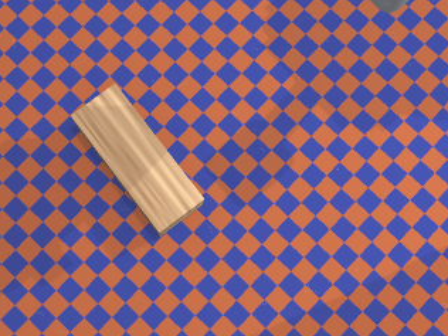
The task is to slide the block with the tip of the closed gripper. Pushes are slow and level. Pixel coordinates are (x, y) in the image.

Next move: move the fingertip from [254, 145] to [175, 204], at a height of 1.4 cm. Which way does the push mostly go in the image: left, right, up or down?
left

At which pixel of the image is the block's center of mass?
[137, 161]

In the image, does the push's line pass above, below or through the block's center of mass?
Below it

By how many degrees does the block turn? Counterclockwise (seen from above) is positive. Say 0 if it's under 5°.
-26
